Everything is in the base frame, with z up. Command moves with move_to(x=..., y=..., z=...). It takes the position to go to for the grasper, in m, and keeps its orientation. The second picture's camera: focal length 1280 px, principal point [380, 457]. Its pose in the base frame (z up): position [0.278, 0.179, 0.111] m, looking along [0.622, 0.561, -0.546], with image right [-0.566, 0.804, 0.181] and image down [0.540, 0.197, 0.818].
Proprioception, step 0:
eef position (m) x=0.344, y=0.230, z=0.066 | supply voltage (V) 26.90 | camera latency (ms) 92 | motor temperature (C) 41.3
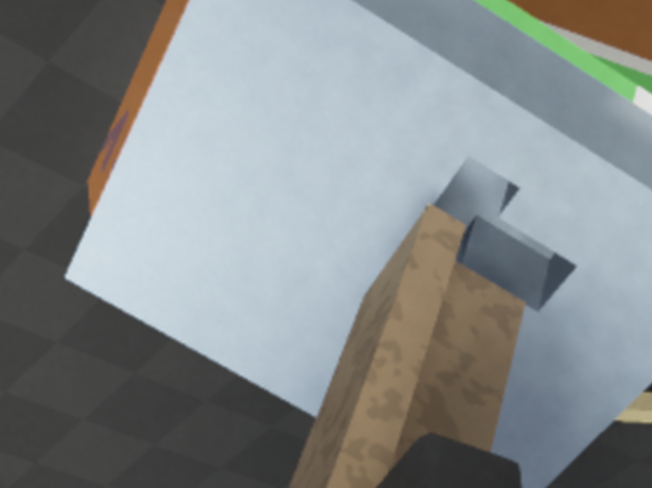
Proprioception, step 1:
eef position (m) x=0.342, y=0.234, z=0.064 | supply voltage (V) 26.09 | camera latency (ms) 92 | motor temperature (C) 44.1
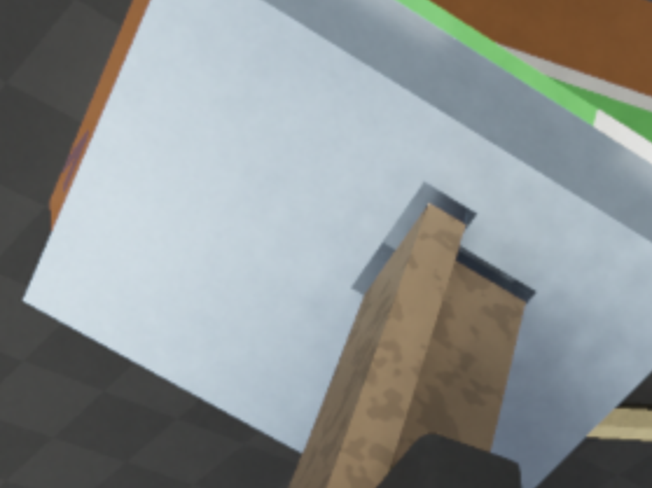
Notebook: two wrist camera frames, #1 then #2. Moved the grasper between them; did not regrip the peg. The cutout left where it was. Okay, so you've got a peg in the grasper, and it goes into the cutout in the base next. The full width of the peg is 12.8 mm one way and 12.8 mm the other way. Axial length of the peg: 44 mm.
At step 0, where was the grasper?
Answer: x=0.344, y=0.230, z=0.066
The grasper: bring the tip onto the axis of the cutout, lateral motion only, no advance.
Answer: move_to(x=0.342, y=0.234, z=0.064)
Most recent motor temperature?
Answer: 44.1 C
